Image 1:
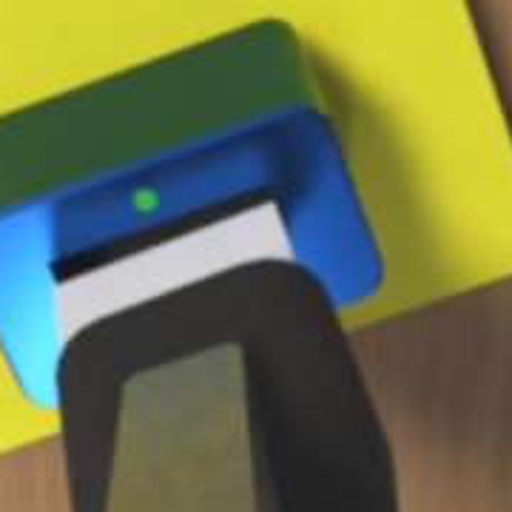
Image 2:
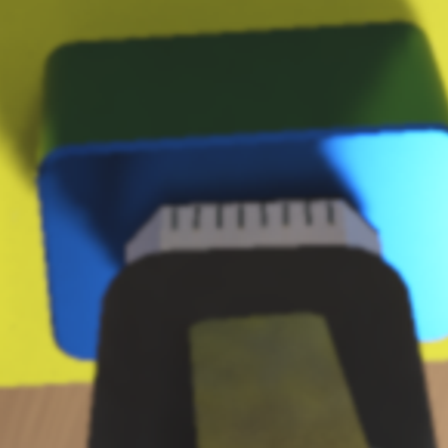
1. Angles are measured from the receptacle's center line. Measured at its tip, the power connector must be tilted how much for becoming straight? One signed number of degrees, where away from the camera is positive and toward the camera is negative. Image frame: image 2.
-2°
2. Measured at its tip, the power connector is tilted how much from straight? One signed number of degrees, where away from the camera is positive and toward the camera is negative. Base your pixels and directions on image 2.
+2°
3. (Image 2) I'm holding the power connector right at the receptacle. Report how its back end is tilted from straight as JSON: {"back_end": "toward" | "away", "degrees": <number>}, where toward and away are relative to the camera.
{"back_end": "toward", "degrees": 2}
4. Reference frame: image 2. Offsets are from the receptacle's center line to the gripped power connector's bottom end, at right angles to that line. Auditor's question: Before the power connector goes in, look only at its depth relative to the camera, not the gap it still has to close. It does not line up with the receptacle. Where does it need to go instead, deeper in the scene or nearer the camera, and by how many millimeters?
Deeper in the scene, 1.0 mm
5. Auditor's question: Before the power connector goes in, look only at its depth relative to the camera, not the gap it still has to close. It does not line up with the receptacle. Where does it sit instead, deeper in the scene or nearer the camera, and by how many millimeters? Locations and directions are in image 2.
Nearer the camera, 1.0 mm
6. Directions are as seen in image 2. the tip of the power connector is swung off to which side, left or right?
right
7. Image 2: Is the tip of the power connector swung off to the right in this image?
Yes.
